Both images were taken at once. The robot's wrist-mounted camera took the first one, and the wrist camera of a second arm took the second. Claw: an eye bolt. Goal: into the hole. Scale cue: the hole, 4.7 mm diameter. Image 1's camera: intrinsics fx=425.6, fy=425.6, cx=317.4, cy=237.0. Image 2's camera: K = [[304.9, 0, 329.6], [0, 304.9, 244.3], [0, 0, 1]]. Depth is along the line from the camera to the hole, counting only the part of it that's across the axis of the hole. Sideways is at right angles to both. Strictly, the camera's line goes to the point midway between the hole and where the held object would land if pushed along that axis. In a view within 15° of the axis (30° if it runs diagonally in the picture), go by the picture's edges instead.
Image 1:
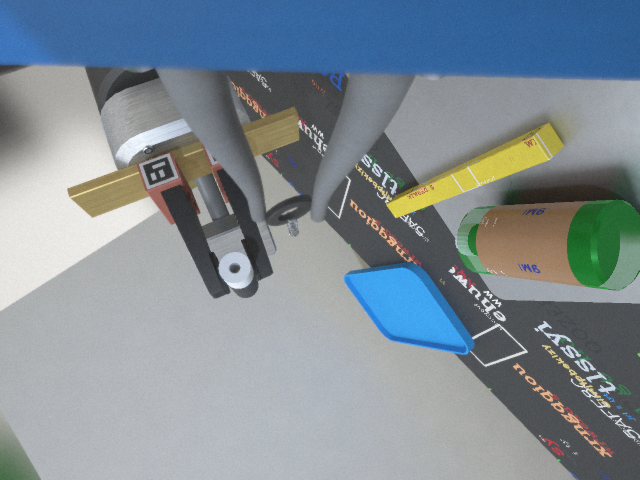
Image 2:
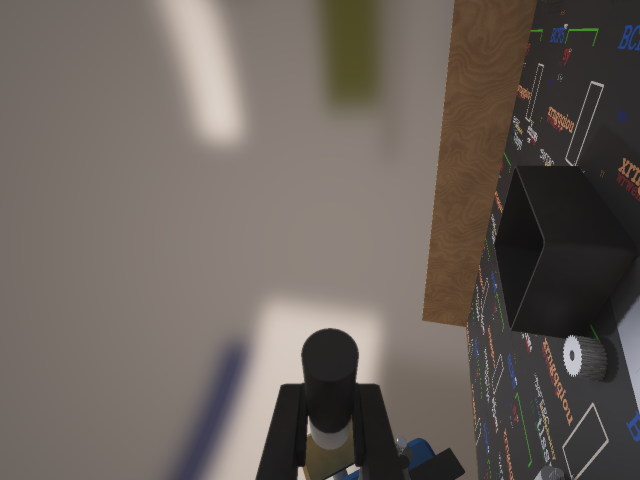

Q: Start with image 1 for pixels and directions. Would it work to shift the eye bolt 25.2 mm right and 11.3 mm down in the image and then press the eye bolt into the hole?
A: Not yet. That move goes the wrong way. Swing the eye bolt's tail end 4.0° right, pivoting on its tip. Move the eye bolt 25.2 mm left and 11.3 mm down in the image. Then push it straight in.
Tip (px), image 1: [294, 232]
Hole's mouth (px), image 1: [234, 267]
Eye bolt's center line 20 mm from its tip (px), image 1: [290, 217]
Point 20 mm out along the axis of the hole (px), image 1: [228, 257]
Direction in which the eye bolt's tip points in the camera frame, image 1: [0.00, 0.26, 0.97]
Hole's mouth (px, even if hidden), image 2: [330, 426]
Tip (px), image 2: [402, 441]
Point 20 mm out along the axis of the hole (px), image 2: [330, 444]
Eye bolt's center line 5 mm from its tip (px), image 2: [399, 446]
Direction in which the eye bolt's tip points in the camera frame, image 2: [0.06, -0.76, -0.64]
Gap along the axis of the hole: 17.3 mm
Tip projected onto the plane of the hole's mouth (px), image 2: [409, 426]
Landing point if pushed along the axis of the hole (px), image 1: [293, 243]
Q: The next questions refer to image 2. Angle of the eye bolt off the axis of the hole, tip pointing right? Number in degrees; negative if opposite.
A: 3.0
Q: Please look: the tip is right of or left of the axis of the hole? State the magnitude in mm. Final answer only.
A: 25.8 mm right
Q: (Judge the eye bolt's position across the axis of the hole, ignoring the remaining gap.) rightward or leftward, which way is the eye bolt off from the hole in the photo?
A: rightward
